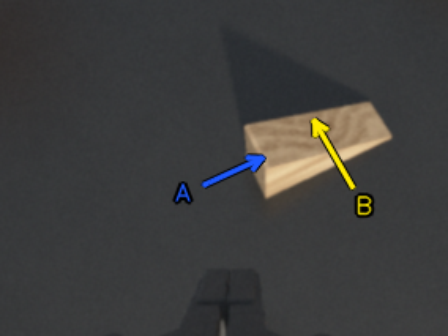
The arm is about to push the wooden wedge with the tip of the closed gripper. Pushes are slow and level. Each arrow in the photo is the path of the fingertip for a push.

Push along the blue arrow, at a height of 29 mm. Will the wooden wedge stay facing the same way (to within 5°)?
Yes
